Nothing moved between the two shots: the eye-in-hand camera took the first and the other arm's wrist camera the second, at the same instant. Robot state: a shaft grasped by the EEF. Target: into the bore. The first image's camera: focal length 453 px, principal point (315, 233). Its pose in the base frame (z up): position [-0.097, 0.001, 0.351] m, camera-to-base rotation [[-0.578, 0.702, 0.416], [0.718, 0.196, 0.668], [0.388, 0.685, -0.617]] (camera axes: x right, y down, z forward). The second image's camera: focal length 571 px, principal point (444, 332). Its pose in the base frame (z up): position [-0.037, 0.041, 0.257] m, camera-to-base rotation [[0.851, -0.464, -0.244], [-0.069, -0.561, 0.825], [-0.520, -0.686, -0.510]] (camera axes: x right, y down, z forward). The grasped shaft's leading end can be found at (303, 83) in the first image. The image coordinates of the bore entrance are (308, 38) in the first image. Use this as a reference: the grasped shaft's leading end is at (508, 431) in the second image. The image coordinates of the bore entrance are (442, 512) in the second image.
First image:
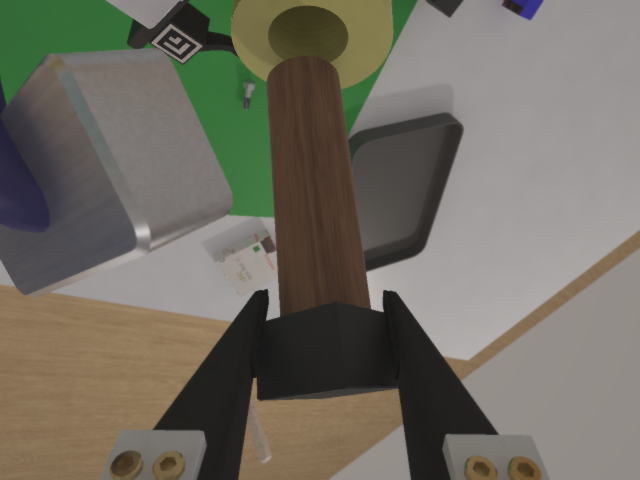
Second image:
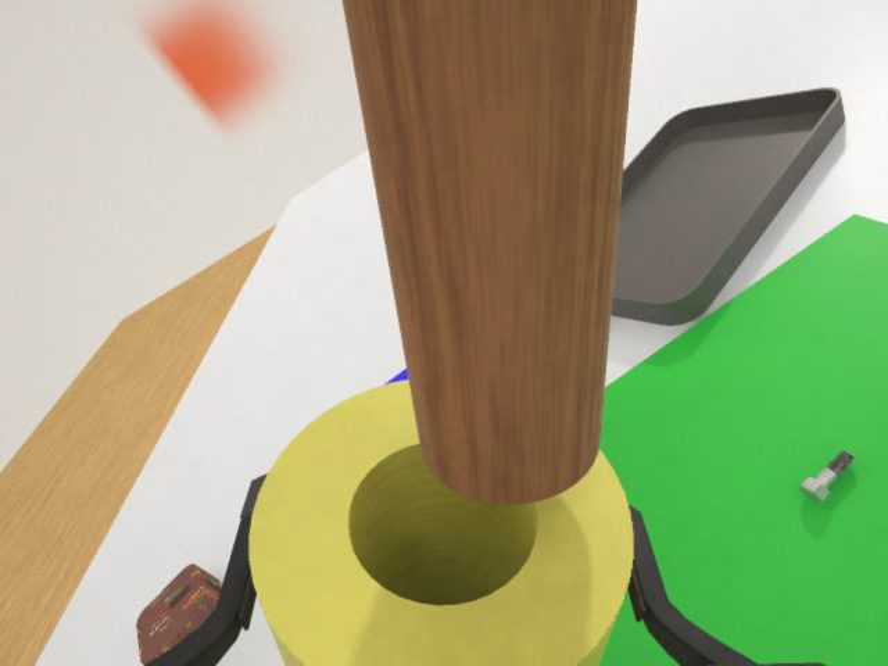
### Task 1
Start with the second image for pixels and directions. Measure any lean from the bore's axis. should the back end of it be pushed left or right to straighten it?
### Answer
right
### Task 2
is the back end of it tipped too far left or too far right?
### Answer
left
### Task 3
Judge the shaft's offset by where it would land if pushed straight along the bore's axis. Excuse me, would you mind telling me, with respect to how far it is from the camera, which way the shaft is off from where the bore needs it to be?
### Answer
Too far from the camera
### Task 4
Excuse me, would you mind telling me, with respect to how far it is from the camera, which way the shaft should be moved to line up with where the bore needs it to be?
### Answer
Nearer the camera
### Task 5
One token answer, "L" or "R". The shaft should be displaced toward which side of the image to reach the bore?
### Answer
L
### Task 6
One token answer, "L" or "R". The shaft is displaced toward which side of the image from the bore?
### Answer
R
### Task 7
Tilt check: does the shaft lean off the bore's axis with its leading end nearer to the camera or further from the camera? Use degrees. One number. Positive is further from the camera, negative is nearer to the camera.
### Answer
-2.1
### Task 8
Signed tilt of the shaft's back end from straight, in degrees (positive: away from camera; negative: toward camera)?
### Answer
+2.1°
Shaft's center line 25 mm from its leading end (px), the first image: (308, 133)
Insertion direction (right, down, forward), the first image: [0.01, -0.93, 0.36]
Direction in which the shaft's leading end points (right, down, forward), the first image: [-0.09, -0.92, 0.38]
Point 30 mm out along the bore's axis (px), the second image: (441, 381)
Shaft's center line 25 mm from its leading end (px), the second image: (502, 309)
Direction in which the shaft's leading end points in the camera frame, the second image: [0.10, 0.81, 0.58]
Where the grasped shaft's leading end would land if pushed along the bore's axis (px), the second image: (504, 468)
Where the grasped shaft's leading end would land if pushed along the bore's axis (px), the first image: (303, 64)
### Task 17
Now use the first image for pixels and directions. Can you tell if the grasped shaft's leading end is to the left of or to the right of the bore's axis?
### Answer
Left
